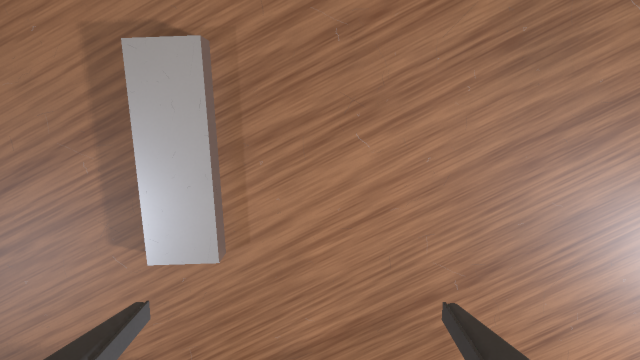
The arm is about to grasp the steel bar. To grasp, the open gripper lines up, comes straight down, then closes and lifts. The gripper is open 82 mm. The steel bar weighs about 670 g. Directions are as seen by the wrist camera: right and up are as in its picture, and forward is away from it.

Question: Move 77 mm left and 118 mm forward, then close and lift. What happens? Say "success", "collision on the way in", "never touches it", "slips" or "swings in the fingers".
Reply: swings in the fingers
